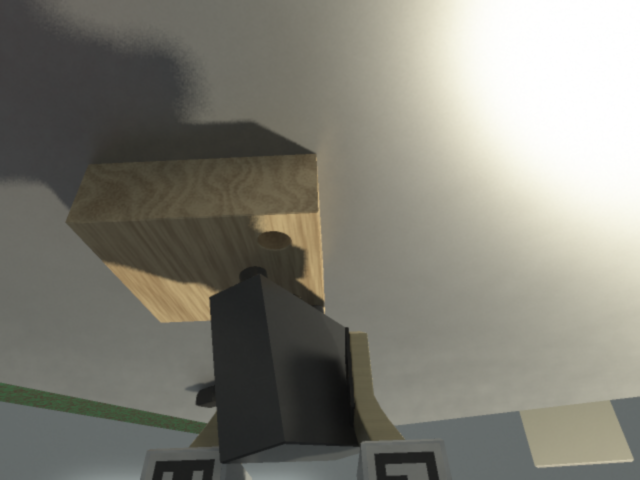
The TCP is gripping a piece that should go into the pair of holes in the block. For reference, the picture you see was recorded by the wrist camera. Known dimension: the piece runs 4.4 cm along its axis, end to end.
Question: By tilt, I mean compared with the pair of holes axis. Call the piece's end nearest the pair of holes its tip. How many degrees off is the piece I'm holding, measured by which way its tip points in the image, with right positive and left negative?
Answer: -10°
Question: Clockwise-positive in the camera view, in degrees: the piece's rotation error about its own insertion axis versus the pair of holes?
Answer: -25°
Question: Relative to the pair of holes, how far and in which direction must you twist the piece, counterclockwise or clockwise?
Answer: Twist it 25° clockwise.
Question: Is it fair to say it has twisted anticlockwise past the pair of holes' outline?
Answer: Yes
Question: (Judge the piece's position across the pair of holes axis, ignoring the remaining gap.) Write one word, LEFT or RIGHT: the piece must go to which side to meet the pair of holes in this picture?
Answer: LEFT
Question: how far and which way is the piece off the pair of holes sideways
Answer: 1 mm right
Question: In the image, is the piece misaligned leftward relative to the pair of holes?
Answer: No
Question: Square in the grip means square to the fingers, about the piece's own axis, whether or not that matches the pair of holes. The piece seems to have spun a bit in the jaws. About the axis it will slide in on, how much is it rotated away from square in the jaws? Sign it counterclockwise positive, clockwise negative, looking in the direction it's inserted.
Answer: 25°
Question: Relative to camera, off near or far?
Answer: Far
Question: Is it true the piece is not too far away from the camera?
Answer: No
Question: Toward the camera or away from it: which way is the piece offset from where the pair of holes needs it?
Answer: Away
